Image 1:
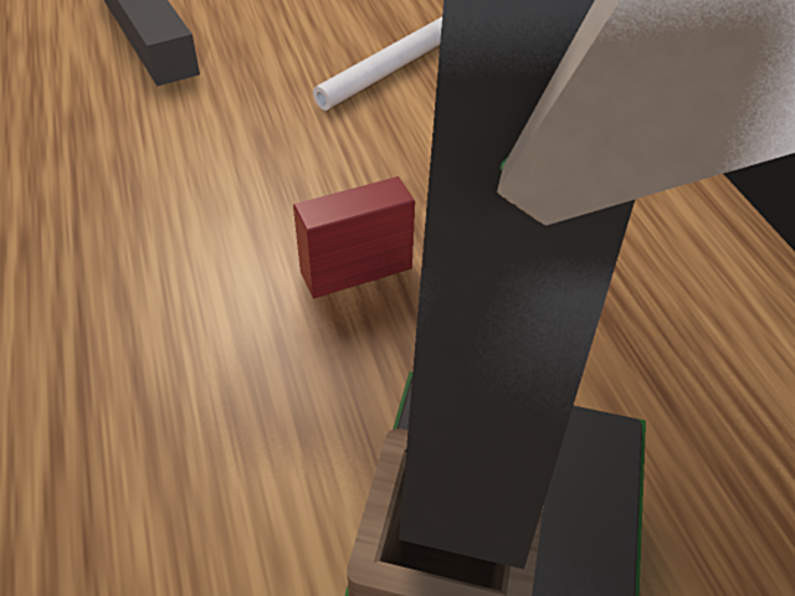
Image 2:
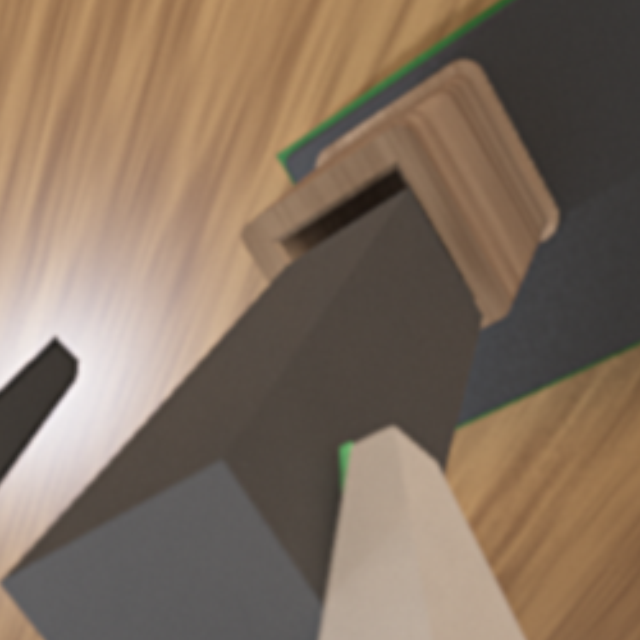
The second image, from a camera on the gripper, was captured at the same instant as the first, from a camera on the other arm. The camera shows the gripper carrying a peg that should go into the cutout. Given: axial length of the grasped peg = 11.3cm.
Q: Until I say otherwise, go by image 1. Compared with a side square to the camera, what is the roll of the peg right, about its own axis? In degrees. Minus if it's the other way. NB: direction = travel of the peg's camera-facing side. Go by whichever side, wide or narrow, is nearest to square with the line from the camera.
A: 0
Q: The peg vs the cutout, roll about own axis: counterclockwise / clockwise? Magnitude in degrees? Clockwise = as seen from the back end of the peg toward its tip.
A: 0°
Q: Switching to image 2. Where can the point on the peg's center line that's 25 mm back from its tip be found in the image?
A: [359, 333]
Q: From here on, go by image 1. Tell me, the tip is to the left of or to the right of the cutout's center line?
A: right
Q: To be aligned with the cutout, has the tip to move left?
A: yes
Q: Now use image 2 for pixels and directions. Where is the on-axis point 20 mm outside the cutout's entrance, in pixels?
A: [341, 307]
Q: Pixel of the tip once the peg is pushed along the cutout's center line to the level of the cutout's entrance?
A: [390, 280]
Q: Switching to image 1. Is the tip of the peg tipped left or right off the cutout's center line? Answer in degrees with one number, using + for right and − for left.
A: 0
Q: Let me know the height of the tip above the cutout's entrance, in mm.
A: 5.4
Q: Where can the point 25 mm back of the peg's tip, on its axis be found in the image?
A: [485, 426]
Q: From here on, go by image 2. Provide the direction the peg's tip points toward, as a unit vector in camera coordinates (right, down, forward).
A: [0.25, -0.46, 0.85]
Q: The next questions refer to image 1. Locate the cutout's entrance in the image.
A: [452, 517]
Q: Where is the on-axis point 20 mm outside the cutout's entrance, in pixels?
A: [459, 471]
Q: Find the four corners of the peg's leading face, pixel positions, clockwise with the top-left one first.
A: [425, 441], [537, 465], [524, 569], [398, 539]
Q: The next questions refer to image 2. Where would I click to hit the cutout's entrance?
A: [372, 270]
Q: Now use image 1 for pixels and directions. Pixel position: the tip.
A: [471, 501]
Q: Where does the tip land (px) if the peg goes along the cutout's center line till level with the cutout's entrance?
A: [469, 512]
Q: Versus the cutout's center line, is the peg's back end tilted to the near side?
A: no
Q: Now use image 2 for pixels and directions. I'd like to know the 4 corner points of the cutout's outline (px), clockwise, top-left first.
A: [278, 243], [395, 169], [469, 297], [351, 360]
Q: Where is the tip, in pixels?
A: [383, 290]
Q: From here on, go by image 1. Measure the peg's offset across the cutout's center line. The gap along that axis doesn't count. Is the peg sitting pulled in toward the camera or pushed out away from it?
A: Pushed out away from the camera, 1.9 mm.
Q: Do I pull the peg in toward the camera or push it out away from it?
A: Pull it in toward the camera, 1.9 mm.
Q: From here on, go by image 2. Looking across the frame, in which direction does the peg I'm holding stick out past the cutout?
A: To the right.
